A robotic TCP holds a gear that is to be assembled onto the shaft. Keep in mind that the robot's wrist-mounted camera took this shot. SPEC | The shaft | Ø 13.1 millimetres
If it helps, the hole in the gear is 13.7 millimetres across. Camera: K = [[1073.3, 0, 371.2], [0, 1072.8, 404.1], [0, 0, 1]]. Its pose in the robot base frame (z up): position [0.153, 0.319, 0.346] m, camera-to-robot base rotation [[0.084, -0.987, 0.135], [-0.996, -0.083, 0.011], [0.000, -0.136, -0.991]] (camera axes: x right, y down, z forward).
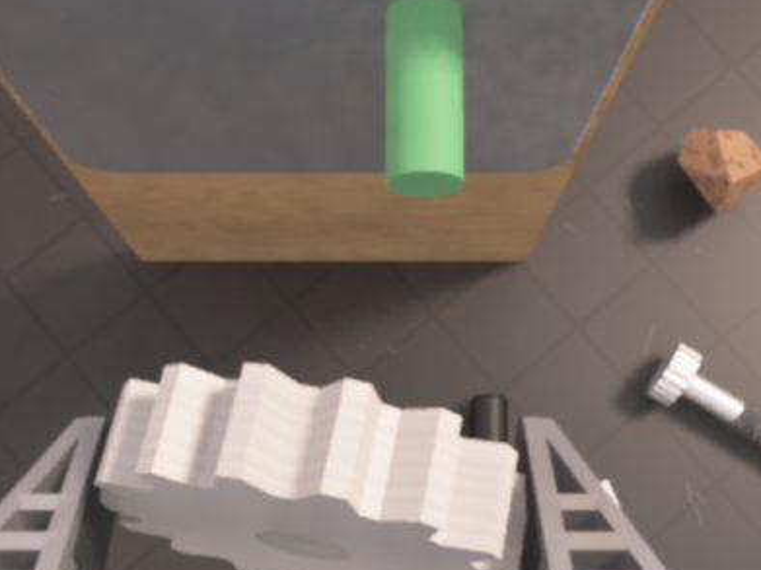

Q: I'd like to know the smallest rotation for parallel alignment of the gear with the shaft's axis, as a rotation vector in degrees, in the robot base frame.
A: [1, -13, 11]

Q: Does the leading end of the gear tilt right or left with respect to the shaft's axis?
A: Right

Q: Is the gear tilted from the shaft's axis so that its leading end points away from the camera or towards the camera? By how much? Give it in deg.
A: 13° away

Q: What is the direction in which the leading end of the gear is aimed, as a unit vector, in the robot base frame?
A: [0.97, -0.11, -0.22]

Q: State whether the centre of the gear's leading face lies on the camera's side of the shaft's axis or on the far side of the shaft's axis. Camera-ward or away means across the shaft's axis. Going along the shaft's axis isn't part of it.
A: Camera's side

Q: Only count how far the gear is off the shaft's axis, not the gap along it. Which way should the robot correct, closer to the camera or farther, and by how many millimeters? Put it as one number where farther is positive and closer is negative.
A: +23.9 mm

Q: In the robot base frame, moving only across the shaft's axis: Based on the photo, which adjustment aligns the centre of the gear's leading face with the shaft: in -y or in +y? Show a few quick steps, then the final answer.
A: Move right ≈ 15.6 mm, along [0.08, -1.00, 0.01]
Move away from the camera ≈ 23.9 mm, along [0.00, -0.01, -1.00]
y: 15.6 × -1.0 + 23.9 × -0.01 = -15.8 mm
Answer: -y
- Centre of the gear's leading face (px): (324, 450)
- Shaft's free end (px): (424, 184)
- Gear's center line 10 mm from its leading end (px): (309, 518)
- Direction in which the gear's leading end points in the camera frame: [0.19, -0.92, 0.35]
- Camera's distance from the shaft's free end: 18.6 cm
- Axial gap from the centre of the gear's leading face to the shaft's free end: 47.7 mm
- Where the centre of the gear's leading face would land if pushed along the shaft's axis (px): (326, 129)
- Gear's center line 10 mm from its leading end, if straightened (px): (324, 521)
